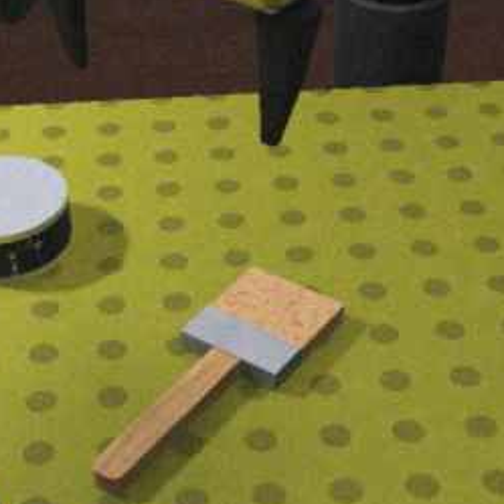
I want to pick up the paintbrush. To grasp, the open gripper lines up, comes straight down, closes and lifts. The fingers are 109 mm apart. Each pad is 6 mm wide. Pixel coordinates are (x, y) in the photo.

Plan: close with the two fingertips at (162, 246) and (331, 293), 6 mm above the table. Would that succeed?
No
